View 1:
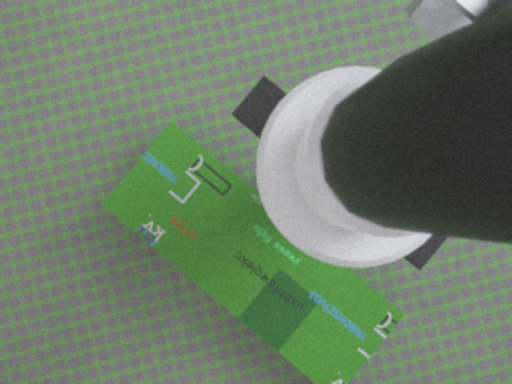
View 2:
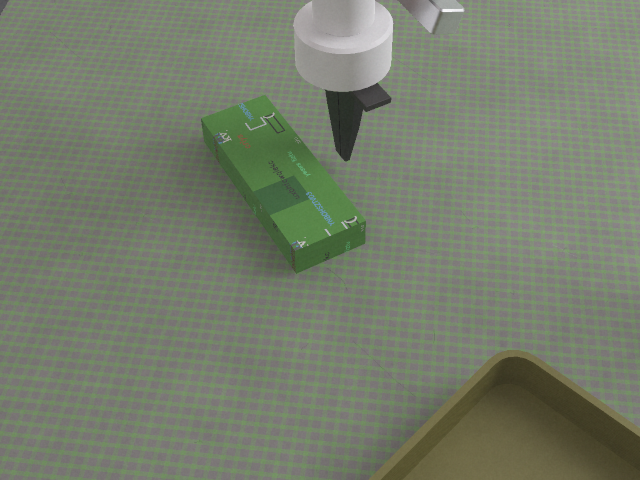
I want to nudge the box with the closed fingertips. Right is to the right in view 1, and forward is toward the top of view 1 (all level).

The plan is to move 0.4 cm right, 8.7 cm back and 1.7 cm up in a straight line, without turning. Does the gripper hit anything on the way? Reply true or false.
true
